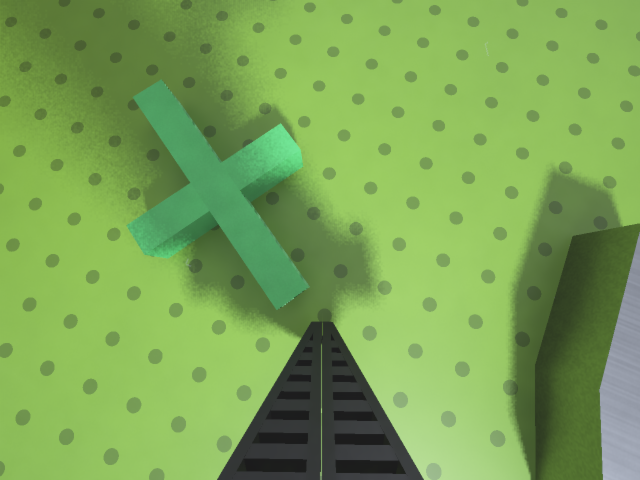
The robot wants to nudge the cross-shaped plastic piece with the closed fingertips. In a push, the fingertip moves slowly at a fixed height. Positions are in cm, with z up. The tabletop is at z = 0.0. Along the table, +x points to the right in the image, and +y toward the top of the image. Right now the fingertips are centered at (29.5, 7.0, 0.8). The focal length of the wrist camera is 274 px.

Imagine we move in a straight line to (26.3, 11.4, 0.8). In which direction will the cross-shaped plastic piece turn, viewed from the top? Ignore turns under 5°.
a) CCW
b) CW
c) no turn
c

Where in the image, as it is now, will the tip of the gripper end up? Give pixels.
(255, 238)

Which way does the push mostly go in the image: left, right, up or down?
up
